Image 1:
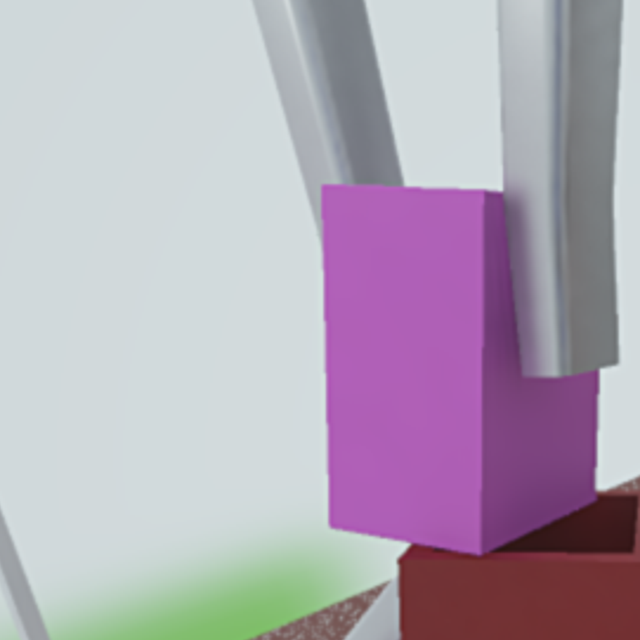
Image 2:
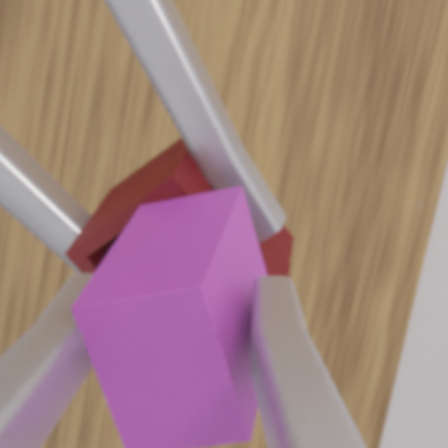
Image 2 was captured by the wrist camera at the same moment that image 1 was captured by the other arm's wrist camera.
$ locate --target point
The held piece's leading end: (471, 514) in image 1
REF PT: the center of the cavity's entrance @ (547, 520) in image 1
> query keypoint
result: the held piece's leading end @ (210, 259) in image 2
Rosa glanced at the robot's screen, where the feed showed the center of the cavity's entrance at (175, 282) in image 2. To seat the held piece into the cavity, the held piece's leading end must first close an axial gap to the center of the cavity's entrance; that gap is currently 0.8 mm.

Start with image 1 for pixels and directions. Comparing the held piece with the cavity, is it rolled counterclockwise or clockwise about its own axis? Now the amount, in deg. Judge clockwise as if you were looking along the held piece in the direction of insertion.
clockwise, 23 degrees
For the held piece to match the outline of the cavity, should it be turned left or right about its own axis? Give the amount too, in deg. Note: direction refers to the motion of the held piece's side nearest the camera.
right, 23 degrees
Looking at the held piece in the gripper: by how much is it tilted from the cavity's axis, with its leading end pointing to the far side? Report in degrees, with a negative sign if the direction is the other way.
2
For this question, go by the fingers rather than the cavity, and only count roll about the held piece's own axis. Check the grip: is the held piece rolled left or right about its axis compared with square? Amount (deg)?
right, 16 degrees
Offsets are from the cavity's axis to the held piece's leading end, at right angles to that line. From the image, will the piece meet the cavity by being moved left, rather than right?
No
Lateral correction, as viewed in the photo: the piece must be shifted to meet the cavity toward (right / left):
Right
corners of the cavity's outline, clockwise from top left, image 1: (478, 492), (639, 494), (634, 553), (432, 551)
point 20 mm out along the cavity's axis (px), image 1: (546, 382)
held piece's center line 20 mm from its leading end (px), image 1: (472, 377)
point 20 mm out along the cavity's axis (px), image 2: (157, 329)
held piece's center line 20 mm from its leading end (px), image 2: (192, 304)
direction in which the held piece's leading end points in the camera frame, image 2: [0.10, -0.37, 0.93]
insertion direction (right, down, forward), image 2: [0.06, -0.37, 0.93]
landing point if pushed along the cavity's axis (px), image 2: (211, 257)
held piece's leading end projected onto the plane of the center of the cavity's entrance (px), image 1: (471, 519)
